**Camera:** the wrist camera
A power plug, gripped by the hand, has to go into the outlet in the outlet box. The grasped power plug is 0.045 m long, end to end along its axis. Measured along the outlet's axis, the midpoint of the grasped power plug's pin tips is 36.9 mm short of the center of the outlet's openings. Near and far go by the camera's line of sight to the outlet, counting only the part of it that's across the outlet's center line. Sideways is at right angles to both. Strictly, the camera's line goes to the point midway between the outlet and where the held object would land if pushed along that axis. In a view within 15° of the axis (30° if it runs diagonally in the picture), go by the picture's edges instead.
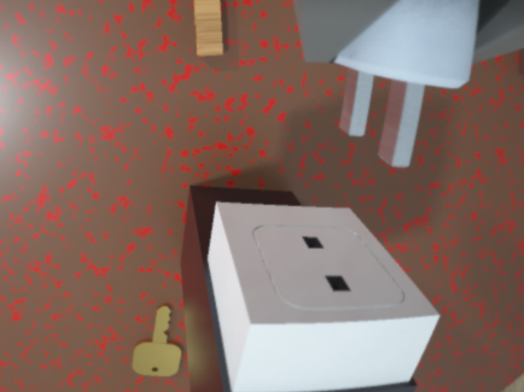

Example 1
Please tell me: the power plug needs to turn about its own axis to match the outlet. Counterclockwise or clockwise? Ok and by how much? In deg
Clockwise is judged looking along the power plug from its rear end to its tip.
0°
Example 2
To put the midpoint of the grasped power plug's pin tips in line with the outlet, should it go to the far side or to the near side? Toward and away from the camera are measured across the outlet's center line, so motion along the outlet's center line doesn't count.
Far side
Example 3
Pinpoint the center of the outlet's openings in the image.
[324, 261]
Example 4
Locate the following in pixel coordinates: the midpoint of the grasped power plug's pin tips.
[370, 146]
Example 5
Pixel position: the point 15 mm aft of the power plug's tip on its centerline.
[381, 78]
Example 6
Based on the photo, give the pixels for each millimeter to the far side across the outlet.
1.7
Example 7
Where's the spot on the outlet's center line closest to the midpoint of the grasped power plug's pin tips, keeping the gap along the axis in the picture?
[353, 130]
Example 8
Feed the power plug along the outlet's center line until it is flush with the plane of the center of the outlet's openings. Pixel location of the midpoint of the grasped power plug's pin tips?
[334, 289]
